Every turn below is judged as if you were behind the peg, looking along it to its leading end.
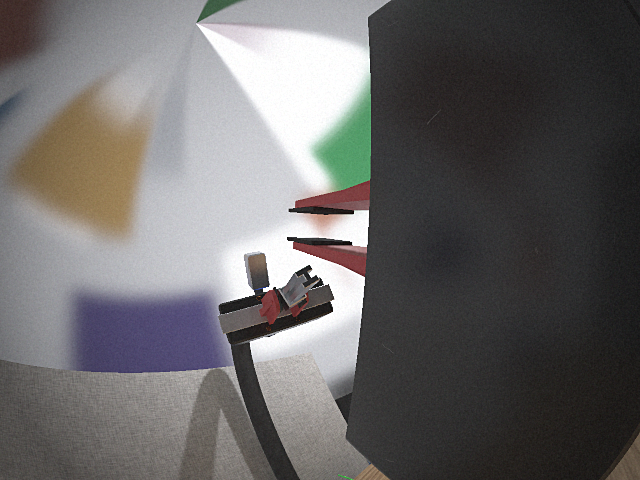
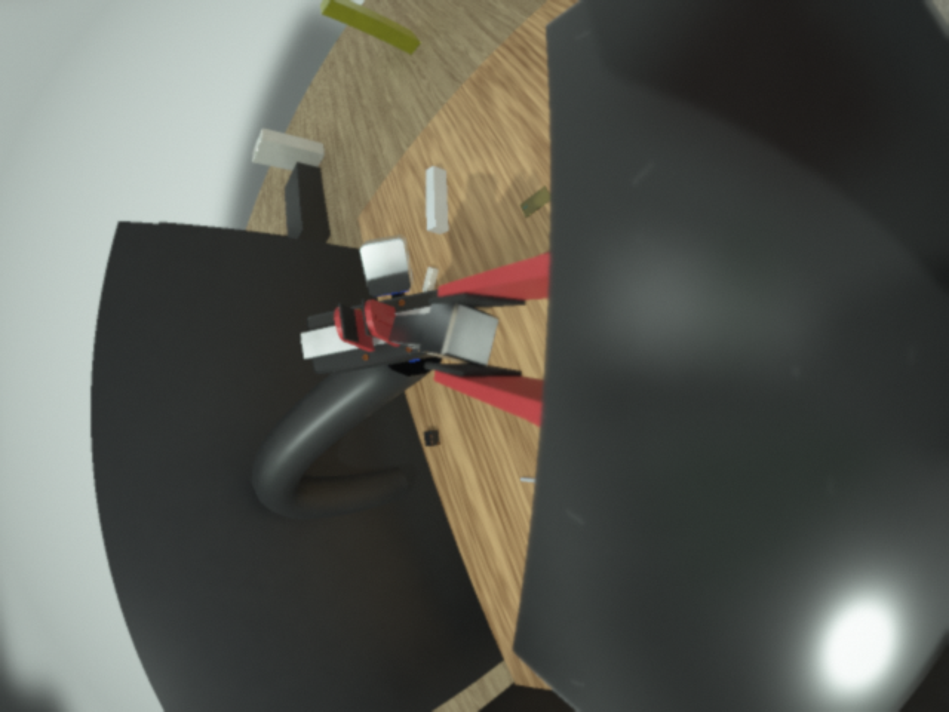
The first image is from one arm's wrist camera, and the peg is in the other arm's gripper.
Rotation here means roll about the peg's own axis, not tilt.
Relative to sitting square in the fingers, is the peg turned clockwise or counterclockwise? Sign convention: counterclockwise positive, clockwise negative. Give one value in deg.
-14

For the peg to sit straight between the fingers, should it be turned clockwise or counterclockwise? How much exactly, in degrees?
Counterclockwise, 14 degrees
